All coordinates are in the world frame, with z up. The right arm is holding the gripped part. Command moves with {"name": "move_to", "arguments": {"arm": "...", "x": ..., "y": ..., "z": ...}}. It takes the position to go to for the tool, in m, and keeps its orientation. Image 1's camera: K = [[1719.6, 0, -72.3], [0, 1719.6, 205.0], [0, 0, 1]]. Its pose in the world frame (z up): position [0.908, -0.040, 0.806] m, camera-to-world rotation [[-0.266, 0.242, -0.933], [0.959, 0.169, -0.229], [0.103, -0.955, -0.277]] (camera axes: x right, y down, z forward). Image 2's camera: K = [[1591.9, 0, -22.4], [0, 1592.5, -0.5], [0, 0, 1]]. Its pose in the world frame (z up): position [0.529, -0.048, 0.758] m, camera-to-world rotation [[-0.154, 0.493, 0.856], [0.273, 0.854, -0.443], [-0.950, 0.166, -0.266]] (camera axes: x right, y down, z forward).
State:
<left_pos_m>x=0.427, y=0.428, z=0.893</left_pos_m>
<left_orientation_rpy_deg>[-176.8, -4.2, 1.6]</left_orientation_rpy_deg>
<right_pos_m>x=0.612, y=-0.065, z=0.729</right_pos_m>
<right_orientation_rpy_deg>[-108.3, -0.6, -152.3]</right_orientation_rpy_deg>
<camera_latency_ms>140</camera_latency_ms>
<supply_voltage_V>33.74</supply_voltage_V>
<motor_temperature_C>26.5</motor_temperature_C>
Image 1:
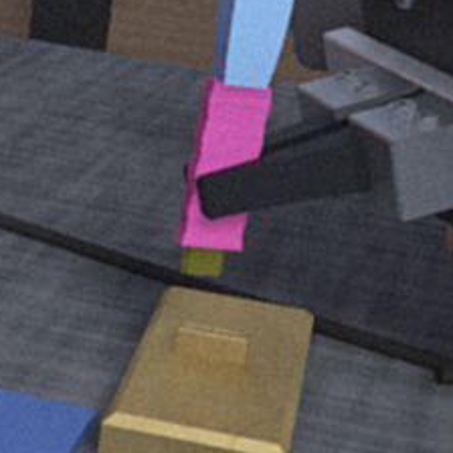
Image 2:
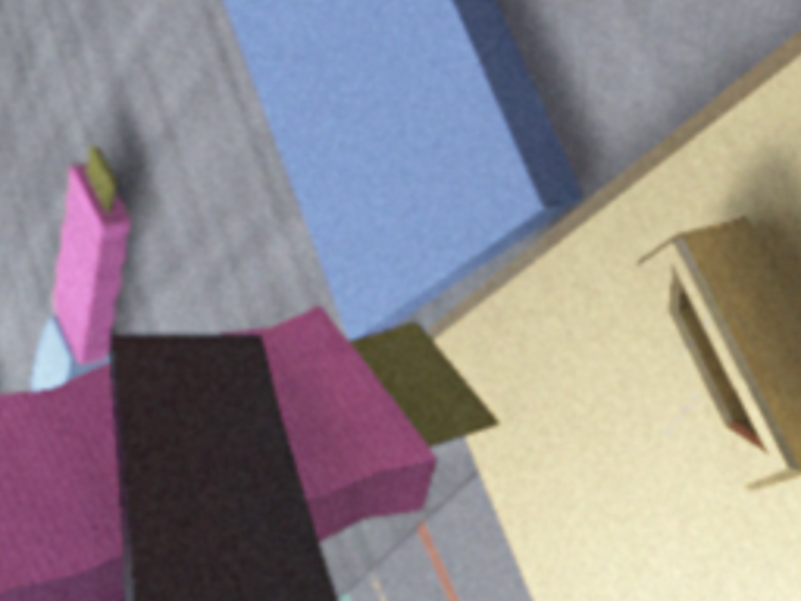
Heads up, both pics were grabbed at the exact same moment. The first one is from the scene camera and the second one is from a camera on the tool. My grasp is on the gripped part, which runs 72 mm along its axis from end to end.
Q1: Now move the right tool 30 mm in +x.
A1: {"name": "move_to", "arguments": {"arm": "right", "x": 0.642, "y": -0.065, "z": 0.729}}
